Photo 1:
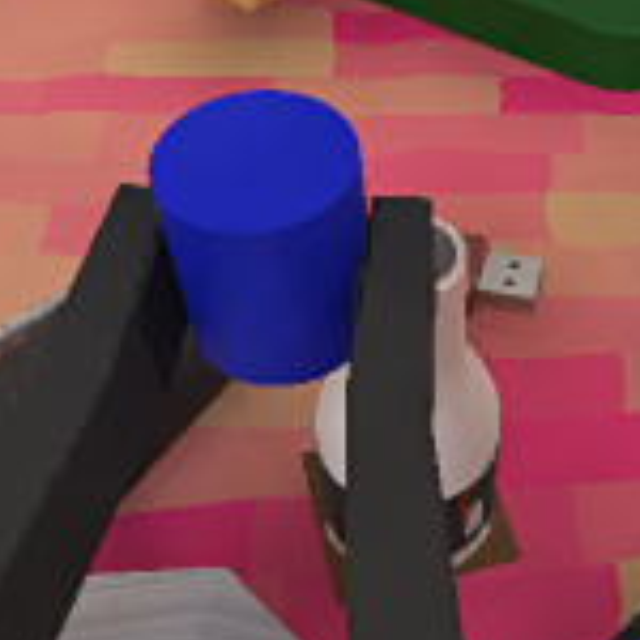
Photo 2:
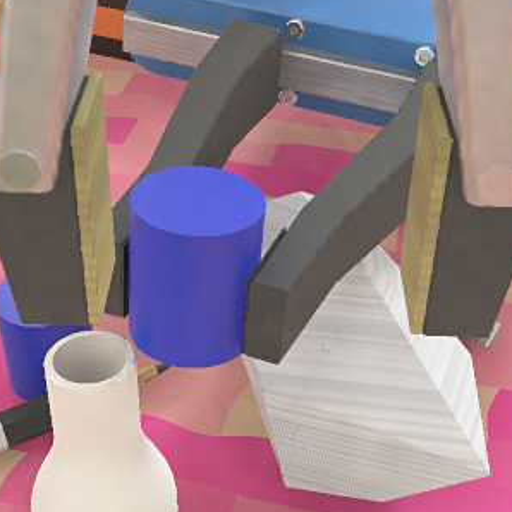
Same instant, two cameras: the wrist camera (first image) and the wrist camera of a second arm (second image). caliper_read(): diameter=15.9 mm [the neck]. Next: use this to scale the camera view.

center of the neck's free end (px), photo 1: (408, 252)
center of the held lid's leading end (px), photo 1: (287, 314)
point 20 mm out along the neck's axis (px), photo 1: (407, 139)
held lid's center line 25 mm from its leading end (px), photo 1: (258, 171)
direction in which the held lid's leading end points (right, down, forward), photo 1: [-0.06, 0.67, 0.74]
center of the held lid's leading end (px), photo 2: (191, 328)
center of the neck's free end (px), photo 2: (90, 358)
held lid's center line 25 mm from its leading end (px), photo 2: (197, 210)
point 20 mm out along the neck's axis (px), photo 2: (80, 264)
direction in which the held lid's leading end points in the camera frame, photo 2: [-0.08, 0.83, 0.56]
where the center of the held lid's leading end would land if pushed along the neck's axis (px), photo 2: (191, 332)
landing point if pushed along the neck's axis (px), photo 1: (287, 319)
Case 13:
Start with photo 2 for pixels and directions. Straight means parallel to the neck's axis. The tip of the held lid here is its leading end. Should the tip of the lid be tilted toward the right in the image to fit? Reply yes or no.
yes
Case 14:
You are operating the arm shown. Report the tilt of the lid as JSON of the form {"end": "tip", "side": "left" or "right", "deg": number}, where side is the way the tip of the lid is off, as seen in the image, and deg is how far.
{"end": "tip", "side": "left", "deg": 4}
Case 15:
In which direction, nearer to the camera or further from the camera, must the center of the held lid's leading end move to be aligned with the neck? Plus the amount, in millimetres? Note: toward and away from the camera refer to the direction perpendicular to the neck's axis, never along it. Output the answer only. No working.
nearer, 5.0 mm
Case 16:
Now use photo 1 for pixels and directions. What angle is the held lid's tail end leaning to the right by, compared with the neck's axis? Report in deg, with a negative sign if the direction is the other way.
-3
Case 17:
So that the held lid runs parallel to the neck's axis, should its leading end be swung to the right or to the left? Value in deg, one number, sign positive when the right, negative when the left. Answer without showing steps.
-3
